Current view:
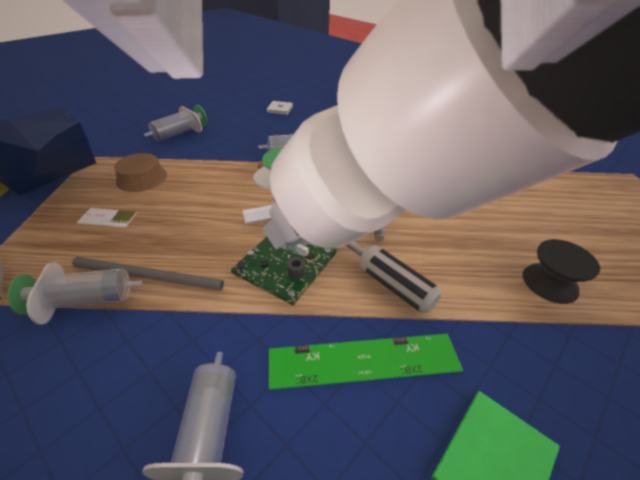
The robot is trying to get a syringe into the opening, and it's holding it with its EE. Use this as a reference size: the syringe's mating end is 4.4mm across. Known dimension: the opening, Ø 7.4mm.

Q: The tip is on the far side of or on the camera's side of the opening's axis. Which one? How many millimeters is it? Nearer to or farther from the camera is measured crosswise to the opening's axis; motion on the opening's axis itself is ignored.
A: 1 mm to the far side
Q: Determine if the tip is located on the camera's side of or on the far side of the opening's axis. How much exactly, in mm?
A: 1 mm to the far side
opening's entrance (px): (296, 263)
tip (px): (294, 252)
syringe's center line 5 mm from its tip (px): (294, 247)
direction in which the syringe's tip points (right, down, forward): [0.02, 0.74, 0.68]
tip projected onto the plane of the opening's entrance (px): (294, 262)
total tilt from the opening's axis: 2°
